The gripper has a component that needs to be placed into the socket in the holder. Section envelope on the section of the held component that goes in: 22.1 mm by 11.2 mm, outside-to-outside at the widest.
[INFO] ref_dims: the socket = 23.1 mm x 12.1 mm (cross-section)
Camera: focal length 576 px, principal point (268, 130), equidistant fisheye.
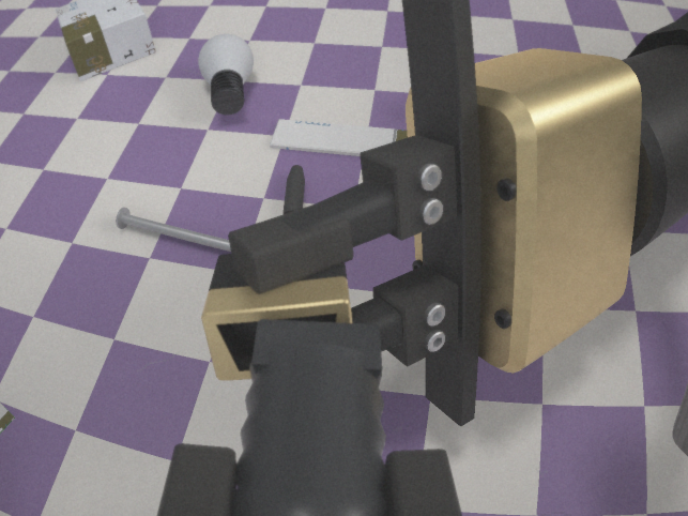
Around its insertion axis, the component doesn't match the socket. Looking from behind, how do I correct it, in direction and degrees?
Counter-clockwise by 9°
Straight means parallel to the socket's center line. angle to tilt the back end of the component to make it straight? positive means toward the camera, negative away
+12°
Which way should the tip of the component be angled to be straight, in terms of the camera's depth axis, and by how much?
Away from the camera, 12°
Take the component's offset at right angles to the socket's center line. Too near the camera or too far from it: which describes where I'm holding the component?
Too near the camera.
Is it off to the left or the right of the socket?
right
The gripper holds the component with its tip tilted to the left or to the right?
The tip is tilted to the right.
